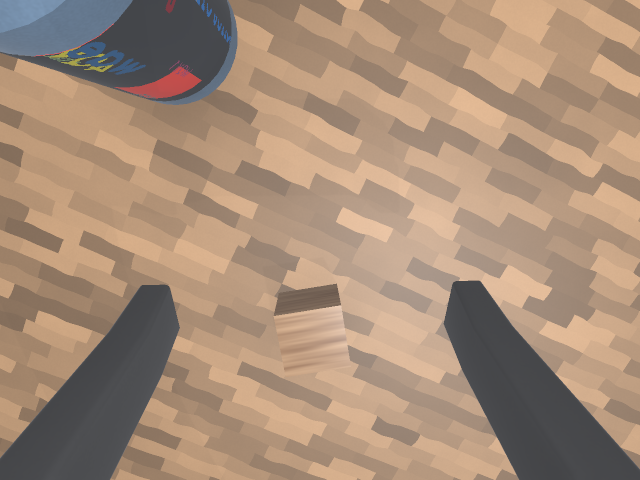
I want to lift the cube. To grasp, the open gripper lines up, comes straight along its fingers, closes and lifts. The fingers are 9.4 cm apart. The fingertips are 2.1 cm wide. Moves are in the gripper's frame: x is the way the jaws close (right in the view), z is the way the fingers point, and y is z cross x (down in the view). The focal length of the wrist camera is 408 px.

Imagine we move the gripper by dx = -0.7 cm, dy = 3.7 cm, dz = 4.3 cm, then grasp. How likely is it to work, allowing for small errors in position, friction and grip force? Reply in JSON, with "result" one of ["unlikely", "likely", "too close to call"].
{"result": "likely"}
